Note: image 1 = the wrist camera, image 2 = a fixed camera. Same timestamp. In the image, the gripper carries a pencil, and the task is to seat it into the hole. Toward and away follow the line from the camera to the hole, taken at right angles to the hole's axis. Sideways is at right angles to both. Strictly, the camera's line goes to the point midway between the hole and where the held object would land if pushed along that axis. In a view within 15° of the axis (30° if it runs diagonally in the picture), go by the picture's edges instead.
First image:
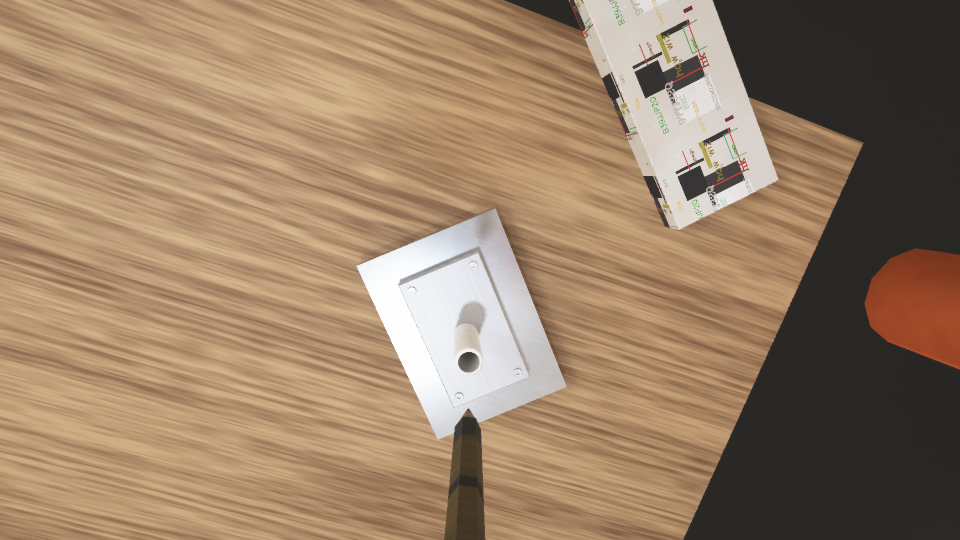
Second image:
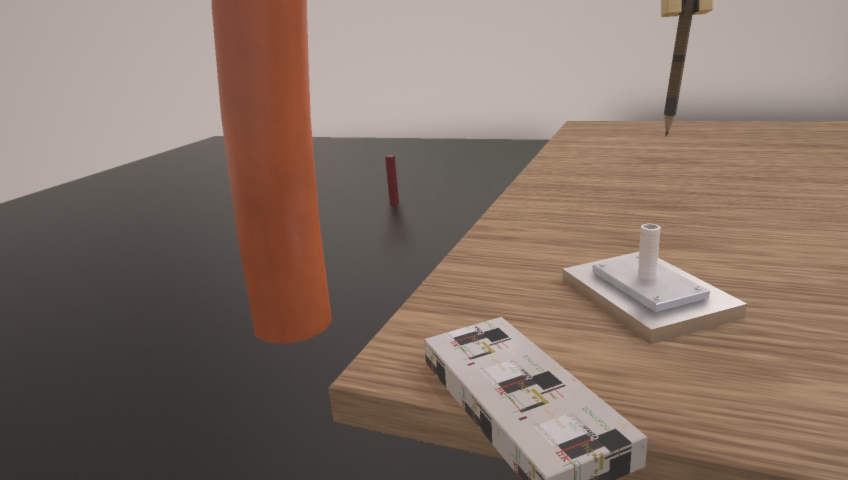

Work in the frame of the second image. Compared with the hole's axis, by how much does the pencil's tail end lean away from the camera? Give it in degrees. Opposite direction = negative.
-5
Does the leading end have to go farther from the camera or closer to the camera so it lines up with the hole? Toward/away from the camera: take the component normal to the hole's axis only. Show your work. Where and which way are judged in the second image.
The second image: leading end at (666, 136), hole at (650, 226)
The first image: leading end at (468, 409), hole at (468, 362)
Let g be the gap along the axis, d the offset away from the second image's camera, and s the offset to the right in the second image
s ≈ 5.8 mm
In the second image it looks 60.0 mm out along the axis: 0.94 g + 0.35 d = 60.0
In the first image it looks 14.5 mm out along the axis: 0.36 g + 0.85 d - 0.37 s = 14.5
Solving: g = 67.1 mm, d = -8.8 mm
=> Farther
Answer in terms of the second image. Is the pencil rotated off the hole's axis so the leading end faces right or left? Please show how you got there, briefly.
Leading end at (666, 136)
50 mm back along its center line: (678, 58)
If it were straight, that would be at (672, 57)
The difference has a component of 6.6 px right
At about 1.73 px/mm, that's 6.6 / 1.73 = 3.8 mm
Its tail end leans asin(3.8 / 50) = 4° that way, so its leading end points left
=> Left
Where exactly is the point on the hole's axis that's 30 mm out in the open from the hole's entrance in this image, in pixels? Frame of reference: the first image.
(471, 390)
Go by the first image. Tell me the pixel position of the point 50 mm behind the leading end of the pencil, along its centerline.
(466, 494)
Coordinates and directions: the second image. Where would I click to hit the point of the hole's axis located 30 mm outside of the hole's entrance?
(653, 186)
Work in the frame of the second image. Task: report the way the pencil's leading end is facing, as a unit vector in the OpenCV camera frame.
[0.03, 0.89, 0.46]
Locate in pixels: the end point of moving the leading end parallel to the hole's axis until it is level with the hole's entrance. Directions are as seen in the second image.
(658, 231)
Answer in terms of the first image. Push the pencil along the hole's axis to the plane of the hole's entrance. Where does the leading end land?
(462, 340)
